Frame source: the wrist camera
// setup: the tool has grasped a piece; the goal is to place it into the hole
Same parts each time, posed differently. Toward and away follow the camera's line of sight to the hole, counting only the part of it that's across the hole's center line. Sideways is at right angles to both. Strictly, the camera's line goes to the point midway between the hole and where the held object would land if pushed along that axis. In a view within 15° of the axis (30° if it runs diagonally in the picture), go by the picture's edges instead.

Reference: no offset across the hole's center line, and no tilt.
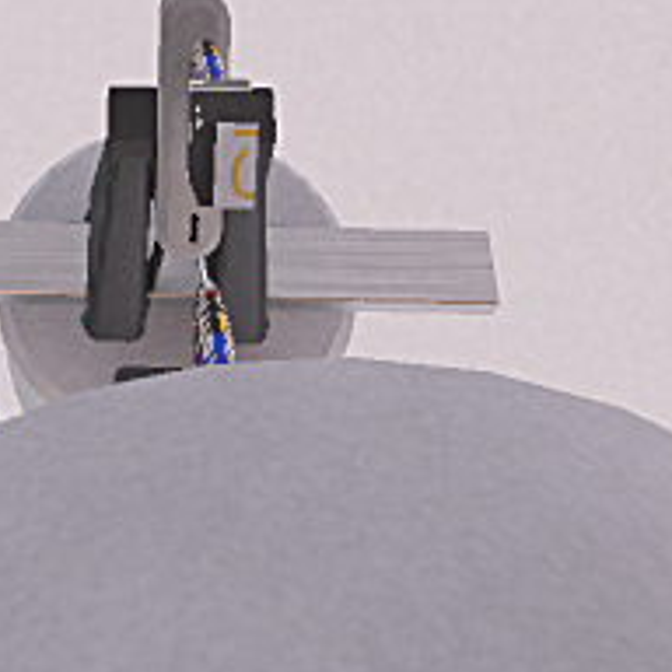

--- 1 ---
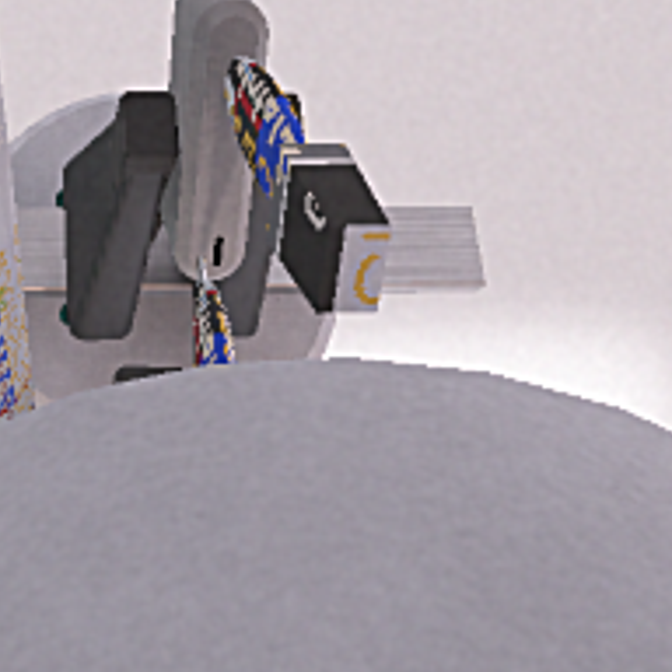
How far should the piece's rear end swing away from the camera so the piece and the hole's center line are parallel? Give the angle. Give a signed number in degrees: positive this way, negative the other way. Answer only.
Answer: 10
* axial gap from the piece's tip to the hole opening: 0.004 m

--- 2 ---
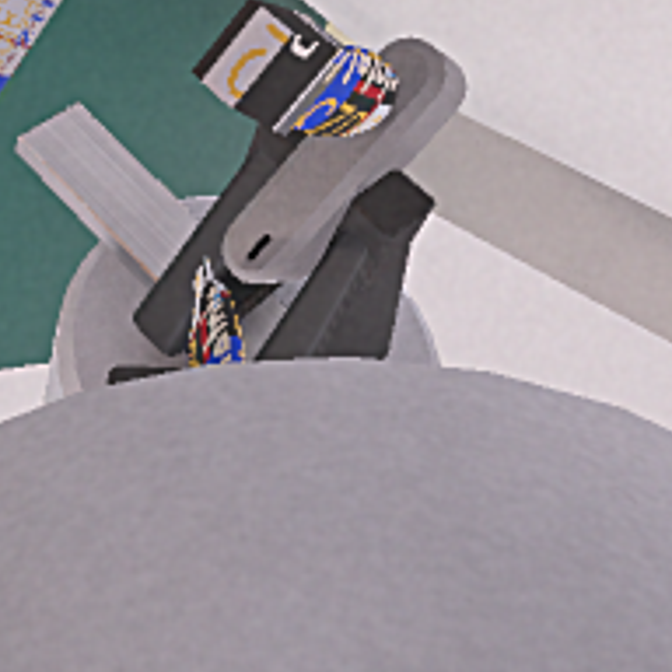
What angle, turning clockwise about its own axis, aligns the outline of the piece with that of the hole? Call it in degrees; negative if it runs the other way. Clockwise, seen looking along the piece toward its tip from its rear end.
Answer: 20
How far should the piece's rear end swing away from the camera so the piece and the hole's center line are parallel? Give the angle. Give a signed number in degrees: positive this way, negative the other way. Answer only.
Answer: 26
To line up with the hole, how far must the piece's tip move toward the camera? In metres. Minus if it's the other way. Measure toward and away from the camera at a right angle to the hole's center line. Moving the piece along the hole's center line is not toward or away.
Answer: 0.006
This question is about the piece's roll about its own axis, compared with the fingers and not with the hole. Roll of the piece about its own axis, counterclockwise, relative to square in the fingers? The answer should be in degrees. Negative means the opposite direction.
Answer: -16
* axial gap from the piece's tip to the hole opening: 0.007 m

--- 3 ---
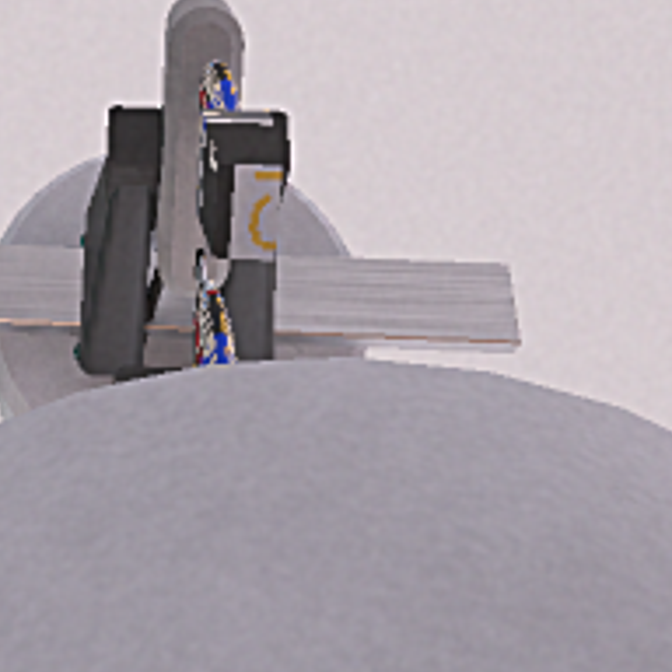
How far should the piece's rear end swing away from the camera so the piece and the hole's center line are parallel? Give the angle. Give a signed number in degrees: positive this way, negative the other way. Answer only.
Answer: 0
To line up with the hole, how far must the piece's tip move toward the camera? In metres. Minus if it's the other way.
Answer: 0.000
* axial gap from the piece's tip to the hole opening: 0.003 m
